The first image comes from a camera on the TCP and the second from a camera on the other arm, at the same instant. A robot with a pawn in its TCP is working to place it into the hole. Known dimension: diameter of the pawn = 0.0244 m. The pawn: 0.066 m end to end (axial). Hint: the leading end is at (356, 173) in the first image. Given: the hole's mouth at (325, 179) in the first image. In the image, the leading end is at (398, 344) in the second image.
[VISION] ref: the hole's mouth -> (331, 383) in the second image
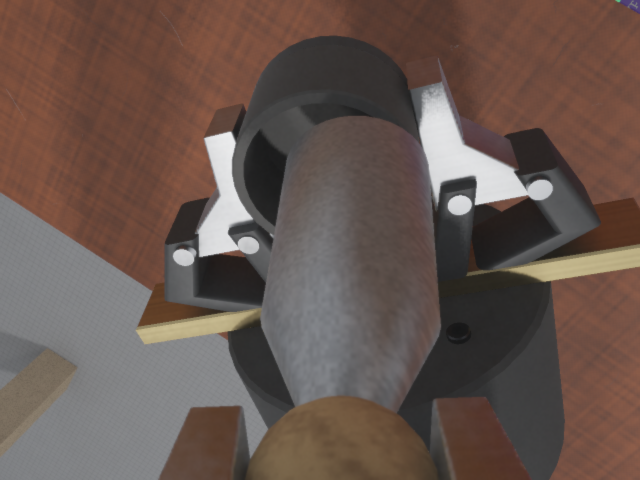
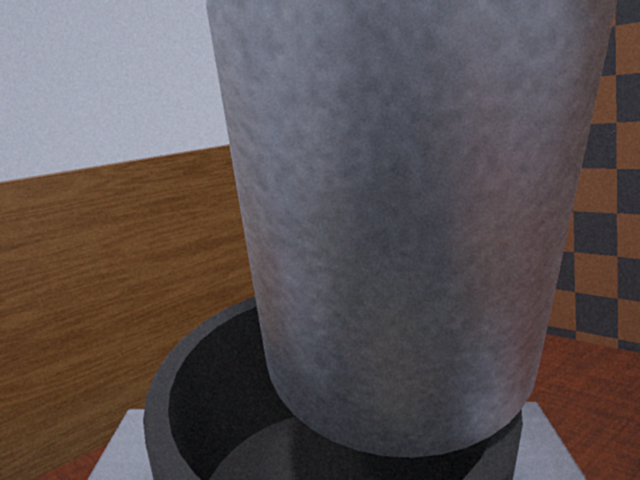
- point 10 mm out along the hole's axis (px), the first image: (321, 212)
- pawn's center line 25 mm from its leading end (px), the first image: (351, 287)
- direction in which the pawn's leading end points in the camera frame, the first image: [0.07, -0.73, 0.68]
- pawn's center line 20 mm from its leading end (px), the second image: (401, 152)
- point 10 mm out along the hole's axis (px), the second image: (329, 293)
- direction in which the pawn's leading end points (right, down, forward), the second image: [0.06, 0.80, 0.60]
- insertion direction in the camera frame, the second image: [0.02, 0.87, 0.49]
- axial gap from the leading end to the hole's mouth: 3 mm
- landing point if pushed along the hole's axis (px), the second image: (397, 369)
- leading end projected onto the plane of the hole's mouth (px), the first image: (357, 163)
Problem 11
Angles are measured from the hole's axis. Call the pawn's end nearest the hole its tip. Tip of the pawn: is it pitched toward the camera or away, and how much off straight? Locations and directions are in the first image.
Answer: Toward, 8°
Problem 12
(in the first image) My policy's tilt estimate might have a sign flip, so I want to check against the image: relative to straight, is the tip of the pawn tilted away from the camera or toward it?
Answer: The tip is tilted toward the camera.
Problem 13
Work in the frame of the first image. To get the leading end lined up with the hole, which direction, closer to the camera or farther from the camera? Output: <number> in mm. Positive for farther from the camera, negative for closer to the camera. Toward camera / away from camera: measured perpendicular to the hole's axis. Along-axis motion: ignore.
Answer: +4
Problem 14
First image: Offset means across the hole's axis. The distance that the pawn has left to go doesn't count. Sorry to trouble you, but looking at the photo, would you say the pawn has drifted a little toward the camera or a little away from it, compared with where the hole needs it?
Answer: toward
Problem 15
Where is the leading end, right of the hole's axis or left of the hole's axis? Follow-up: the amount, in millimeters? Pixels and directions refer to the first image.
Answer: 5 mm right
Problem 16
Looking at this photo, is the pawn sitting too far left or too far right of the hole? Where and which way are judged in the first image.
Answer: It's sitting too far right.
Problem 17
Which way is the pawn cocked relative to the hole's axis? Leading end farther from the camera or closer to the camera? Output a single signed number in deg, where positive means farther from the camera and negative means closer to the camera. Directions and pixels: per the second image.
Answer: +8
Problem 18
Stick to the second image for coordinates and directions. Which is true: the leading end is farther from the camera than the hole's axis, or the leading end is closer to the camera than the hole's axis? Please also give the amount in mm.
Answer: 2 mm farther
